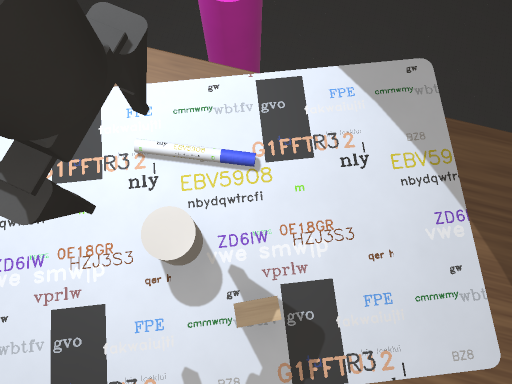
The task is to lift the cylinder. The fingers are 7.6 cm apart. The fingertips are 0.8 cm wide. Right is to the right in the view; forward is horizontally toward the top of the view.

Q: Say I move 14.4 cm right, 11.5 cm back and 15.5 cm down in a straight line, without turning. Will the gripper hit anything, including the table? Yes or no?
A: Yes
